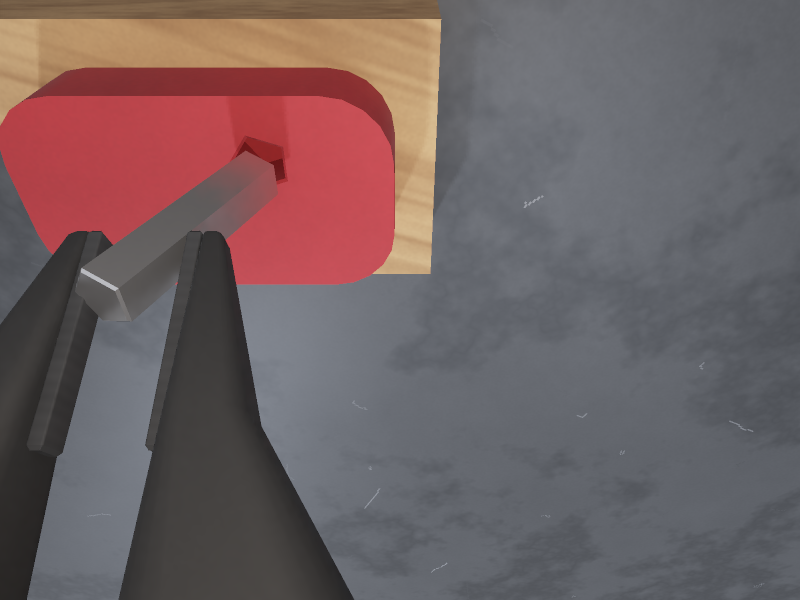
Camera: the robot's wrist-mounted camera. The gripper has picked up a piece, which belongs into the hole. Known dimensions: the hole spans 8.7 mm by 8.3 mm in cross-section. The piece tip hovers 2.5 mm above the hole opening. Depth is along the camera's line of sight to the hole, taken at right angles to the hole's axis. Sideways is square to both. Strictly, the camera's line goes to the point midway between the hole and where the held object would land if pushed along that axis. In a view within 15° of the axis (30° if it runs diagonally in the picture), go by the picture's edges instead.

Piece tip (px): x=258, y=175
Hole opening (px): x=259, y=164
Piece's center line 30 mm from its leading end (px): x=120, y=284
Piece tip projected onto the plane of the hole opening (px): x=261, y=167
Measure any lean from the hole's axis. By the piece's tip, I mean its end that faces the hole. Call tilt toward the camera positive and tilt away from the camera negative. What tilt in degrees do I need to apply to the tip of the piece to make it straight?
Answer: -11.4°
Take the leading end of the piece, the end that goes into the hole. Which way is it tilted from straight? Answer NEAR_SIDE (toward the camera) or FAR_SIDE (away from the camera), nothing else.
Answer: NEAR_SIDE
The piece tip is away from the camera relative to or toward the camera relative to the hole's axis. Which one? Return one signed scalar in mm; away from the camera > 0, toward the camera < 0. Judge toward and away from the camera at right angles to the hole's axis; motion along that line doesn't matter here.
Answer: 0.5
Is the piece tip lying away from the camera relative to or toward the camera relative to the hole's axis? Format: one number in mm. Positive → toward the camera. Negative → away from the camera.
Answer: -0.5
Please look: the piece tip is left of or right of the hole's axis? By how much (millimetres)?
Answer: Right, 0.4 mm
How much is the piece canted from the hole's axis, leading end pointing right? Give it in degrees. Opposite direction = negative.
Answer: 19.1
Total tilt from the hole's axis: 22.1 degrees
